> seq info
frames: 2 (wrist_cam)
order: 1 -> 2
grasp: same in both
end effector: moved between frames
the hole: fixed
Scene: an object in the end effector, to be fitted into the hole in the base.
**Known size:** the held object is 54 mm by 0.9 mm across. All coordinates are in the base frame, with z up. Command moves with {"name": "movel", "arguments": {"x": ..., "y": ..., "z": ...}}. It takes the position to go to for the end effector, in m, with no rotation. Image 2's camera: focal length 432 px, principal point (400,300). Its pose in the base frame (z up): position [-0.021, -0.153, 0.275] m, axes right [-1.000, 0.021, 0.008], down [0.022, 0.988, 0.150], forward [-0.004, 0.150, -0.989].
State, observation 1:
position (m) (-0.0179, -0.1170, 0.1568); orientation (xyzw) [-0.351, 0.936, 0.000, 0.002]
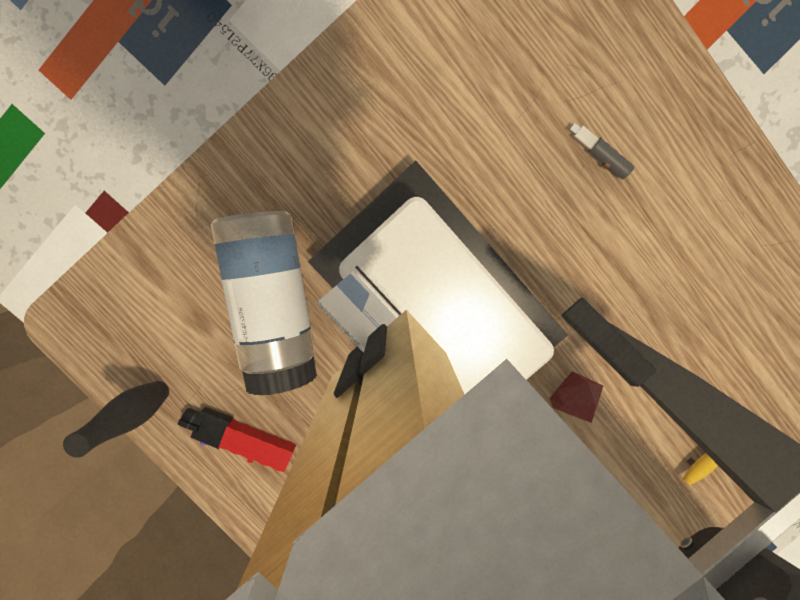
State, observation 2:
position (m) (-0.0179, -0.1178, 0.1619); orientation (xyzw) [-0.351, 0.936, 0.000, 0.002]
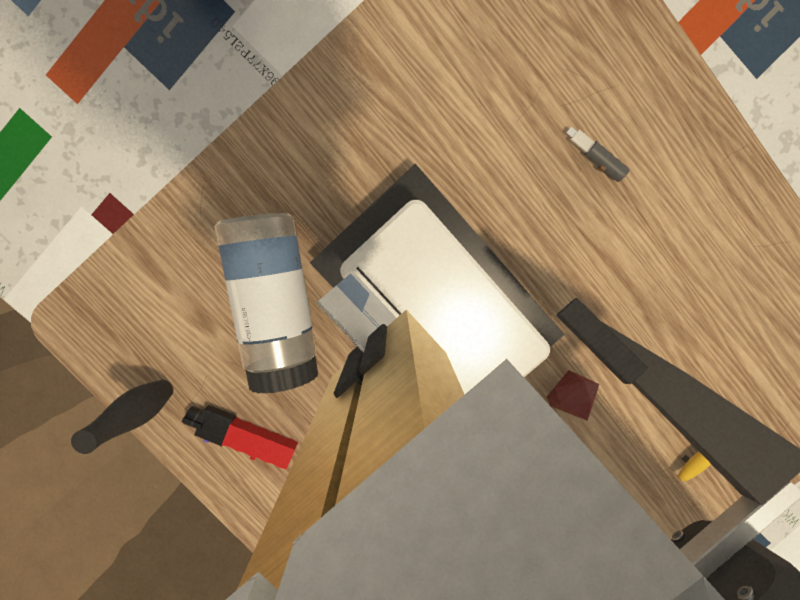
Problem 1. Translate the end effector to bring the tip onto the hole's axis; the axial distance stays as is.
{"name": "movel", "arguments": {"x": -0.0181, "y": -0.1178, "z": 0.1619}}
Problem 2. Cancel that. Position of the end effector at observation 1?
(-0.0179, -0.1170, 0.1568)
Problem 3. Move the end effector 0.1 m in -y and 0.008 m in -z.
{"name": "movel", "arguments": {"x": -0.0179, "y": -0.2178, "z": 0.1539}}
